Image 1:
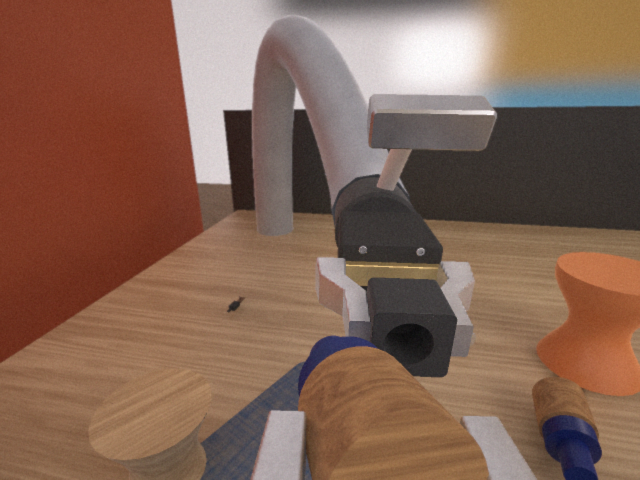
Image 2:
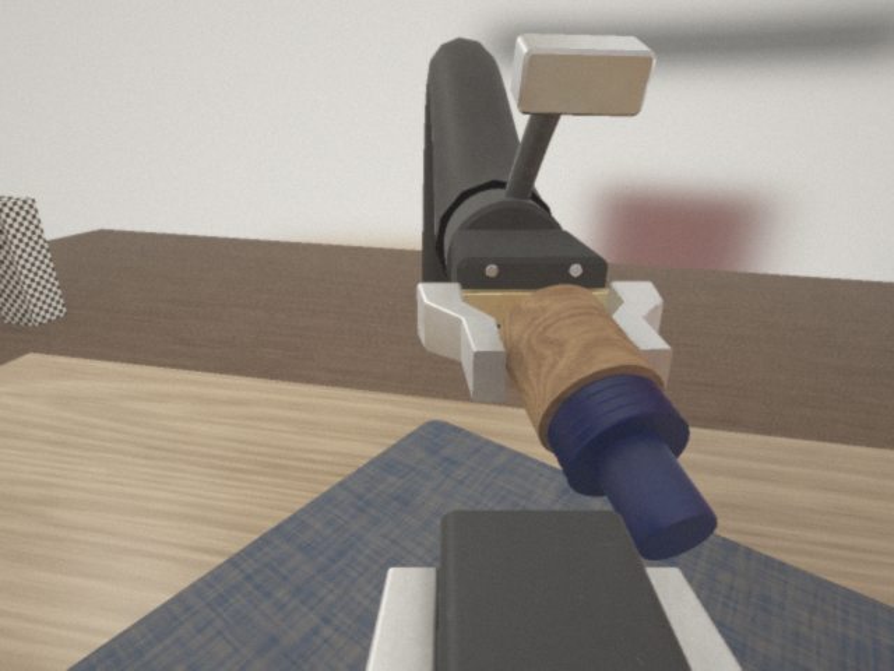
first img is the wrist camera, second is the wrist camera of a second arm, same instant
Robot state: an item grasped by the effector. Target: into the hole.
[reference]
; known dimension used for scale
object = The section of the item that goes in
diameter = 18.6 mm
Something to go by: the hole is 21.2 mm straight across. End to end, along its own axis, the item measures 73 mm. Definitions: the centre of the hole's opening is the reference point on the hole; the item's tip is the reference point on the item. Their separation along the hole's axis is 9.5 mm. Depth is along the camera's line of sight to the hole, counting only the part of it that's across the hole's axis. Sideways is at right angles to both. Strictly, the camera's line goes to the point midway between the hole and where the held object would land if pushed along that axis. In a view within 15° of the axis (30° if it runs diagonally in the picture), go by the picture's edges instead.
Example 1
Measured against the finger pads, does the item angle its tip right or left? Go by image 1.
left
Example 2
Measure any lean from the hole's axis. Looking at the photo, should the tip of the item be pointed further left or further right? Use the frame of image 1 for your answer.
It should be pointed further right.
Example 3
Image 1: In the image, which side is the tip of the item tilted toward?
Left
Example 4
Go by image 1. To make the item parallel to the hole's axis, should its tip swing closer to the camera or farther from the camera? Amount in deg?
15° closer
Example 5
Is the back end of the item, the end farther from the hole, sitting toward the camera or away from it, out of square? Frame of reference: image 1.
Toward the camera
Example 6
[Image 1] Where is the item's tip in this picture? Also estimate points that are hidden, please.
(331, 357)
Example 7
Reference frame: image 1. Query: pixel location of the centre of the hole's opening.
(408, 344)
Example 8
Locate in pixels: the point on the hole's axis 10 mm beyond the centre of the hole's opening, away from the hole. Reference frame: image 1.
(413, 360)
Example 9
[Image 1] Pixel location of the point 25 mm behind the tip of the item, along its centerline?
(347, 386)
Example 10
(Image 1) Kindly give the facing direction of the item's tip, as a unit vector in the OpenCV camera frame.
[-0.19, -0.07, 0.98]
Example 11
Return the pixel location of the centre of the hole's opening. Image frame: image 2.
(534, 572)
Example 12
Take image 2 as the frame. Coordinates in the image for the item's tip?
(679, 539)
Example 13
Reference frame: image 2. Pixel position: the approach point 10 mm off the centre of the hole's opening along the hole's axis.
(526, 535)
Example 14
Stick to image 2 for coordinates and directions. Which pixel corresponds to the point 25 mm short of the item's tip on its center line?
(622, 447)
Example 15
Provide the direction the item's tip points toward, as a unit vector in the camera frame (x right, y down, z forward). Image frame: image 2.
[0.23, 0.62, -0.75]
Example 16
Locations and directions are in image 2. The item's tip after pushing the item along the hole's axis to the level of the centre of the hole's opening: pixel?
(699, 575)
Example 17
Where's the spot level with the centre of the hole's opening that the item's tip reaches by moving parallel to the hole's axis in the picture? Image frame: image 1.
(331, 342)
